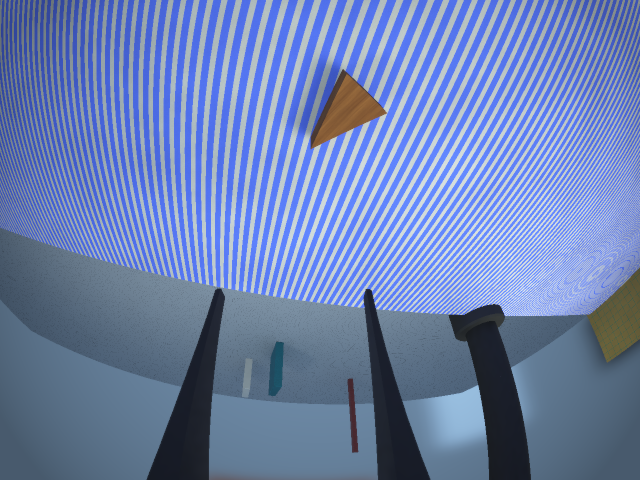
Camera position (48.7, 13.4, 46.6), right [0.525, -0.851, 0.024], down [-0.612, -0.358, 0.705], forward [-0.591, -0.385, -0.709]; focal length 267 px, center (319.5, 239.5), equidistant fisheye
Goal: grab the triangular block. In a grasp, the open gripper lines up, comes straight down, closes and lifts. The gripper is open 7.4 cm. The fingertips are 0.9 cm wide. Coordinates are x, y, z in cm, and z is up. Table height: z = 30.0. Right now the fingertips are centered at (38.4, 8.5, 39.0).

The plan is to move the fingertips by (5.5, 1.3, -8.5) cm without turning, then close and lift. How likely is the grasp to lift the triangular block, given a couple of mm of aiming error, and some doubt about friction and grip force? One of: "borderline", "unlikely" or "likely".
likely
